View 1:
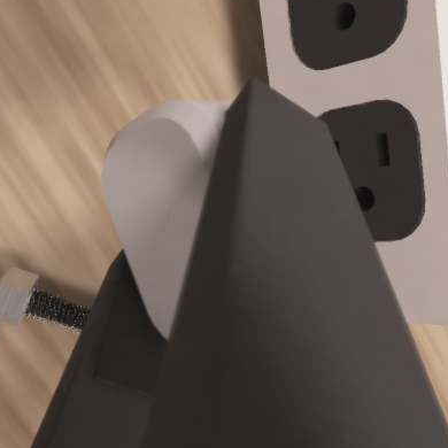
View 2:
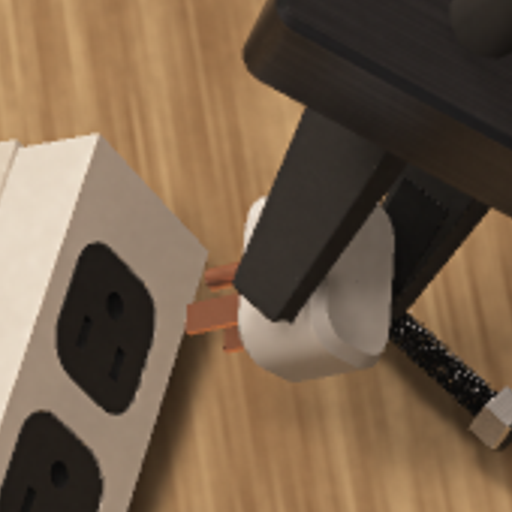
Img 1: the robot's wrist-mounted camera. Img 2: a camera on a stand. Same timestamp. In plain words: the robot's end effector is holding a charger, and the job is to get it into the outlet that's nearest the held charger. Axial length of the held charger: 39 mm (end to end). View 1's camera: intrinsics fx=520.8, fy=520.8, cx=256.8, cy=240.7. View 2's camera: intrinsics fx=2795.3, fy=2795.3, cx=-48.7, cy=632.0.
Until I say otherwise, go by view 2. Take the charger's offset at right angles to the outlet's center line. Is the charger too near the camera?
No

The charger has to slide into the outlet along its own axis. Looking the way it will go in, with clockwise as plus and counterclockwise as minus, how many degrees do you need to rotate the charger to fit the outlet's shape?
+15°

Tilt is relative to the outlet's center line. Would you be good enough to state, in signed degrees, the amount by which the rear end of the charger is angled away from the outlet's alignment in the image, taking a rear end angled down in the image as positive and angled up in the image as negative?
-4°

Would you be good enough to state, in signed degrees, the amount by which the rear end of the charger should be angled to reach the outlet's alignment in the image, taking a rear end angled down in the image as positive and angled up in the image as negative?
+4°

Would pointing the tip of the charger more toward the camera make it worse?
No

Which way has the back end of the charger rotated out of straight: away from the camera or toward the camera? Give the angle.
Toward the camera, 2°

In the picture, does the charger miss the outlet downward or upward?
It misses upward in the picture.
